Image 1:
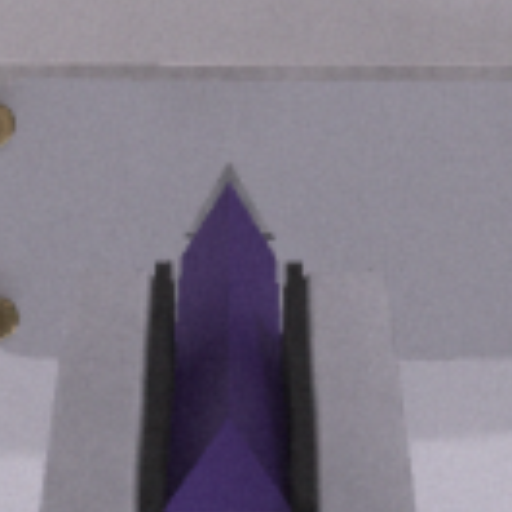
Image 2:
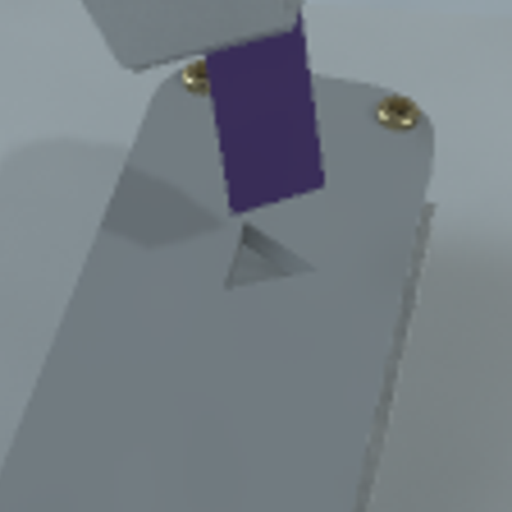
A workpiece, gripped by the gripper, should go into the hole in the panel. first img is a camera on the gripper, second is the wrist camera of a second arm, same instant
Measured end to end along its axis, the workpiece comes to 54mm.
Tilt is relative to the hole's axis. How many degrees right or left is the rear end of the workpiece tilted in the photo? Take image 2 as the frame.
11° left.
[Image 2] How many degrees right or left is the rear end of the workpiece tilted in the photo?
11° left.
